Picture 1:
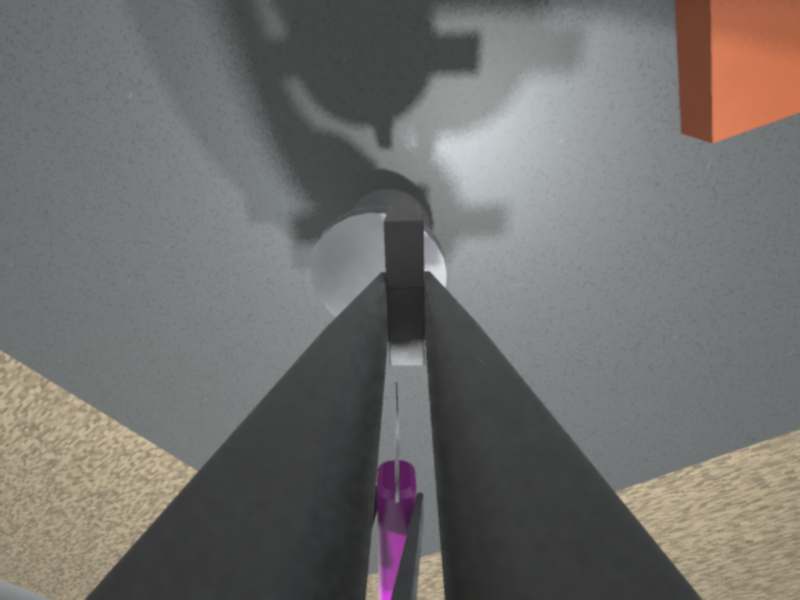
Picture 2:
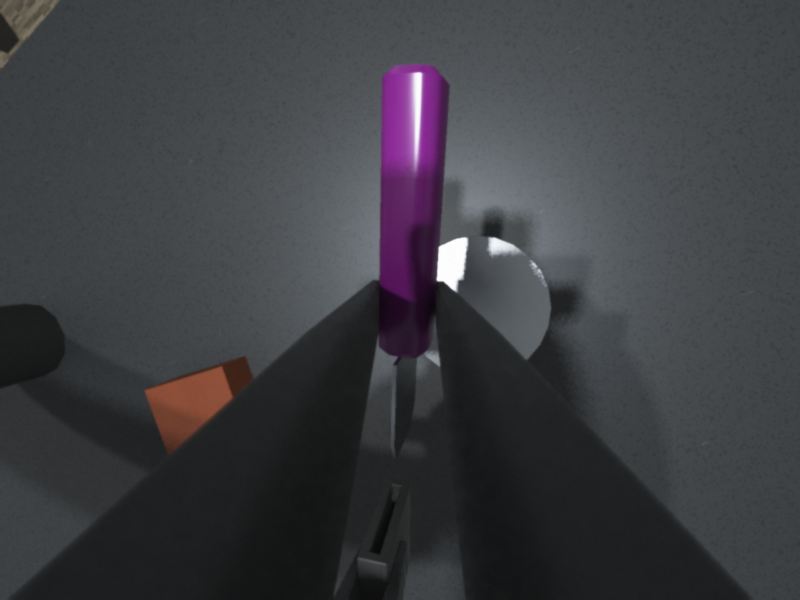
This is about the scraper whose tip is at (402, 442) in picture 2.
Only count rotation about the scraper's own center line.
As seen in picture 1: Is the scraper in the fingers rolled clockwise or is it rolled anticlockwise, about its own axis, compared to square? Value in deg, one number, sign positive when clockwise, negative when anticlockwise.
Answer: -14
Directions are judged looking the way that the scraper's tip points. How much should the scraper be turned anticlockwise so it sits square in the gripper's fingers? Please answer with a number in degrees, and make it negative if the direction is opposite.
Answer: 14
